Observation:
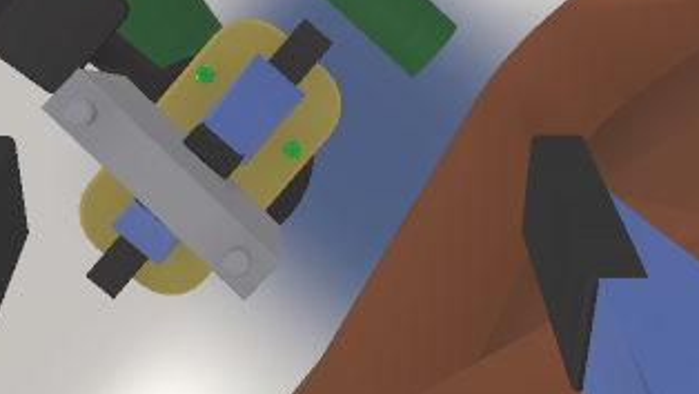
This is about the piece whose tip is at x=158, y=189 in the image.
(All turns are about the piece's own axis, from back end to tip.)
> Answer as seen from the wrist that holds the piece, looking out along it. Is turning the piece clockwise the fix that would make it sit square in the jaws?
Yes
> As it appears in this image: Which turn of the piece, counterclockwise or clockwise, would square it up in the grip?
Counterclockwise
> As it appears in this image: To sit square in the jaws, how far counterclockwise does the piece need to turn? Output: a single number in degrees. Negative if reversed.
4
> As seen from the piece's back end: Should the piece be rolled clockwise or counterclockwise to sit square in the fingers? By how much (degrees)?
4° clockwise
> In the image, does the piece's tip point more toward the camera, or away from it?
Toward
